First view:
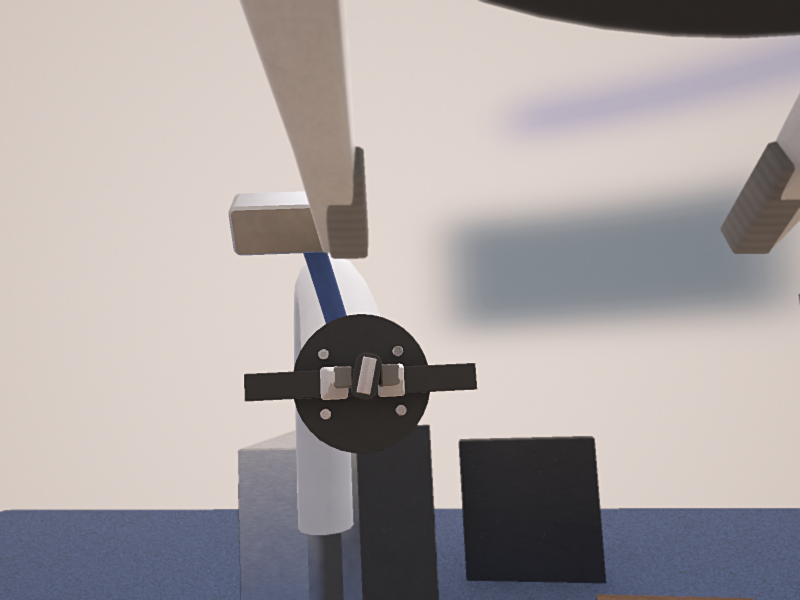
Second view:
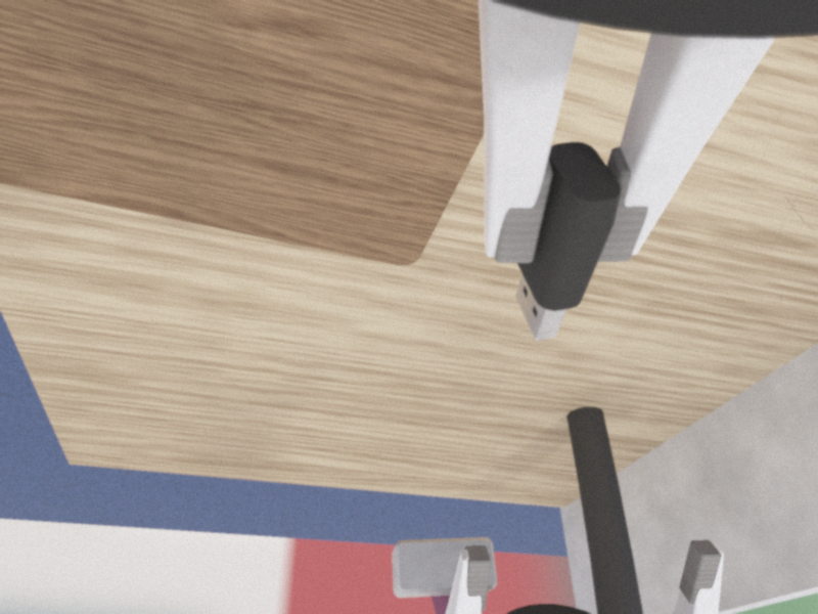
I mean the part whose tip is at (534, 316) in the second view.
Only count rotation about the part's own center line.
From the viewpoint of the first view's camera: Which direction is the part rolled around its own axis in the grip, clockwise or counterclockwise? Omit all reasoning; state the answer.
clockwise
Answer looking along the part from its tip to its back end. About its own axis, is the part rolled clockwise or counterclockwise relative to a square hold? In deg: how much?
13° clockwise
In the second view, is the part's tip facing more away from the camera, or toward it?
away
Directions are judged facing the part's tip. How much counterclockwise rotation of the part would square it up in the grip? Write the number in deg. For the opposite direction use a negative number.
13
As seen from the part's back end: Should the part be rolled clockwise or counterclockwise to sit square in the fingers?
clockwise
